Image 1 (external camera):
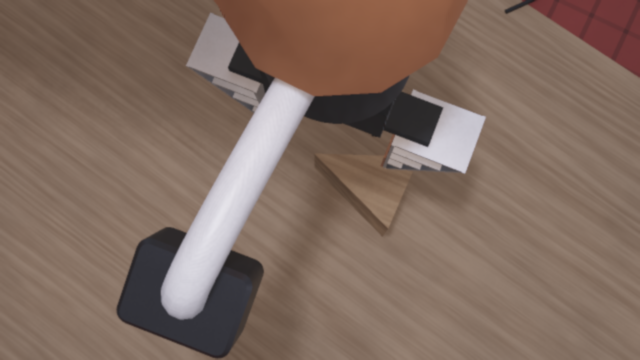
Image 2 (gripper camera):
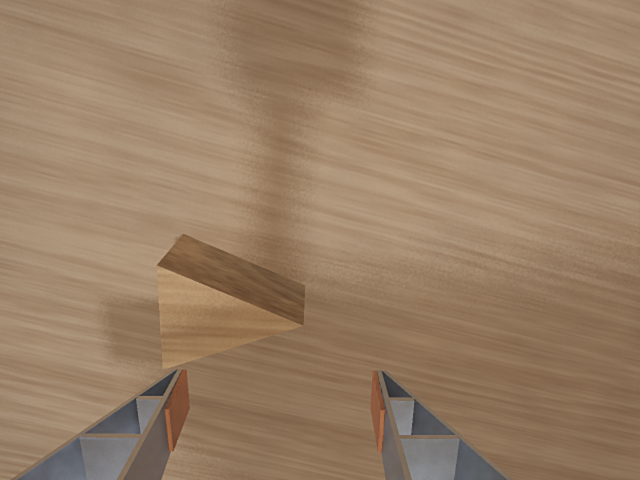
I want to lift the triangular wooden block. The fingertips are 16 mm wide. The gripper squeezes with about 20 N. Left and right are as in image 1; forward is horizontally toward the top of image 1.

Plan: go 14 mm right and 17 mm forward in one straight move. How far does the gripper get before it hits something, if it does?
All the way
